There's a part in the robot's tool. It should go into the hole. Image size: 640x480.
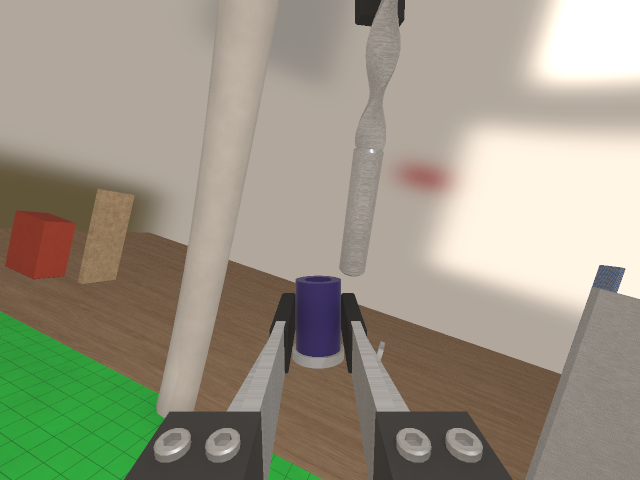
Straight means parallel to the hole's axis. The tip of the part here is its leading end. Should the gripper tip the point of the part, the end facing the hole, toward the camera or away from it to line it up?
Toward the camera
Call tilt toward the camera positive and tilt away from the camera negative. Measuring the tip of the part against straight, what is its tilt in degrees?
-19°
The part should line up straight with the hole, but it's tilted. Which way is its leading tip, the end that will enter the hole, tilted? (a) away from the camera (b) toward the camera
a
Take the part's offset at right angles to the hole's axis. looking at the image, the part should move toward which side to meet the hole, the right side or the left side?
the left side
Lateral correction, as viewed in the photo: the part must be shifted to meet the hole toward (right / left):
Left
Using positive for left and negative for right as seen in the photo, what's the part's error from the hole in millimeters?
-15.0 mm
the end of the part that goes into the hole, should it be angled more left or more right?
right
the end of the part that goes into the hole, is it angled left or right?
left
